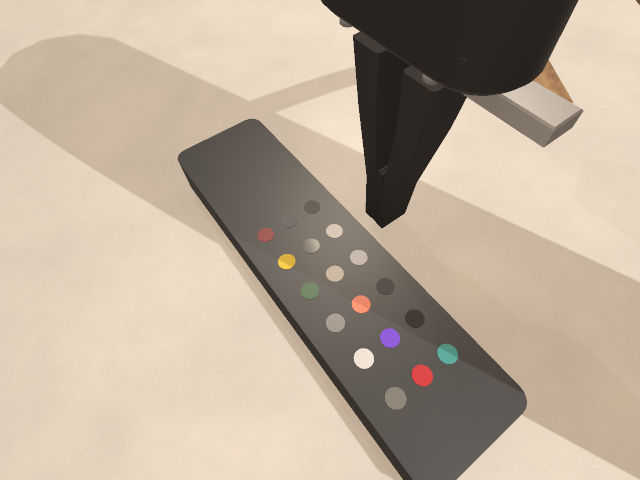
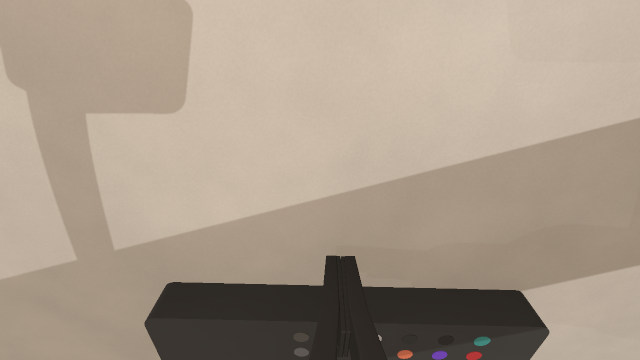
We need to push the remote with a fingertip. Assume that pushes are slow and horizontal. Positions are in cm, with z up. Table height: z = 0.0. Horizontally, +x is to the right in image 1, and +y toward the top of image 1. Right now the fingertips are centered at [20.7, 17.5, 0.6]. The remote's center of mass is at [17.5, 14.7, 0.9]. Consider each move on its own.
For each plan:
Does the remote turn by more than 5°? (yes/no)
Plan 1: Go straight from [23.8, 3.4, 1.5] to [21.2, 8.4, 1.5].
no
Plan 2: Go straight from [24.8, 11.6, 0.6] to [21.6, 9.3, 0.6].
yes
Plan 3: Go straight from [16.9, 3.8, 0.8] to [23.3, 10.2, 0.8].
yes
